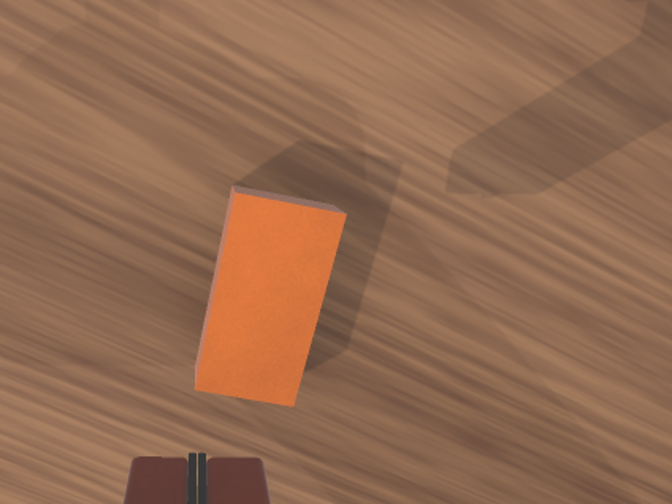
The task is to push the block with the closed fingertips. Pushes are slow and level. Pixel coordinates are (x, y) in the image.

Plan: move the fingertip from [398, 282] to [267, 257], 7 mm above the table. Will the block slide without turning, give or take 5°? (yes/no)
no
